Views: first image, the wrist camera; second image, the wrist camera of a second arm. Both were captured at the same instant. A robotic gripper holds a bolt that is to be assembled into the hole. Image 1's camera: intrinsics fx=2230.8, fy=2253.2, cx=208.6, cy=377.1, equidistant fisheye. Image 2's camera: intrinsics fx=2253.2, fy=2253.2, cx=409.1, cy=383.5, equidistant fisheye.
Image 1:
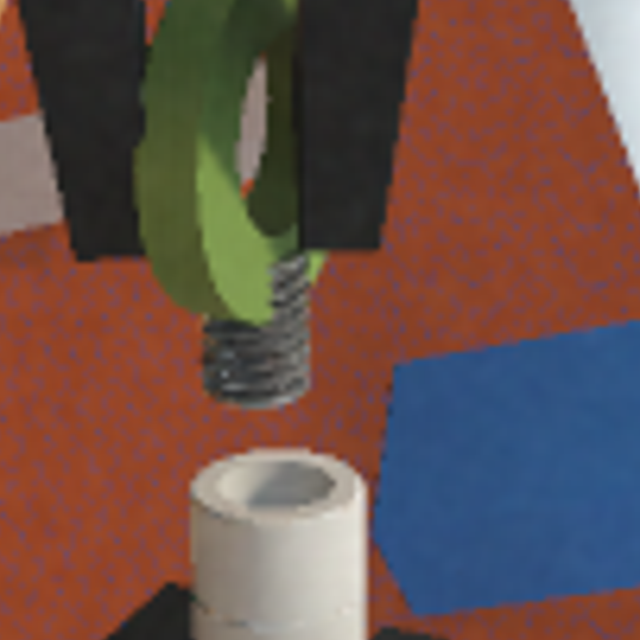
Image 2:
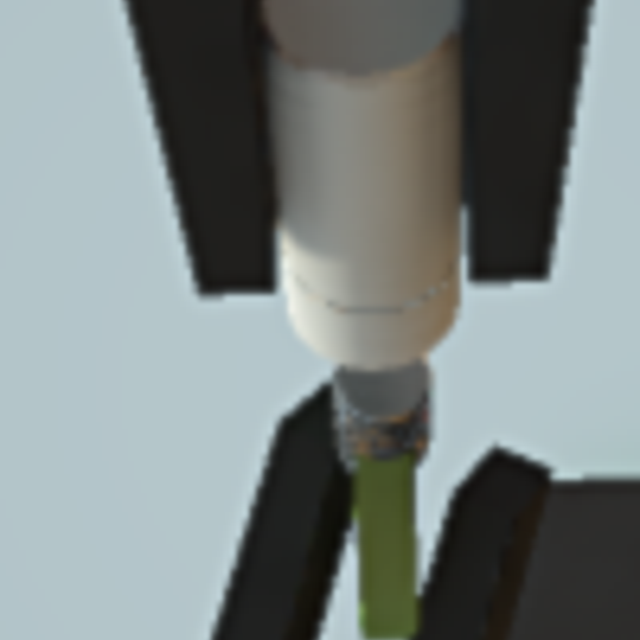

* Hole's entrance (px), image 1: [276, 484]
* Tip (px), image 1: [255, 389]
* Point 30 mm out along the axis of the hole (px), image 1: [268, 171]
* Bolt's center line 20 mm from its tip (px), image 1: [254, 174]
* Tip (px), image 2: [383, 377]
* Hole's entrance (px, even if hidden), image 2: [374, 297]
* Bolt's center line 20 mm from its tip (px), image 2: [383, 470]
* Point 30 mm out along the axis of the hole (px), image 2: [380, 447]
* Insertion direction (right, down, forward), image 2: [-0.01, -0.50, -0.87]
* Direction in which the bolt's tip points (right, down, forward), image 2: [0.01, -0.49, -0.87]
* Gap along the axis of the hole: 10.5 mm
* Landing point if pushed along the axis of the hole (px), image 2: [380, 322]
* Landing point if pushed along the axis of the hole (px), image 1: [258, 495]
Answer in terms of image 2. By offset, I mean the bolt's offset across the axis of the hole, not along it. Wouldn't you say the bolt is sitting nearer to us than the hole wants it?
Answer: Yes
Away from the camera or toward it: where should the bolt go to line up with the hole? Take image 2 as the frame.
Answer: Away from it
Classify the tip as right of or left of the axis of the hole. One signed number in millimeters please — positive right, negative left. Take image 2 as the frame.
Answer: 0.6
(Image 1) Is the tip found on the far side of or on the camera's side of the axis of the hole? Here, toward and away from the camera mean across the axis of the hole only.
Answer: Camera's side
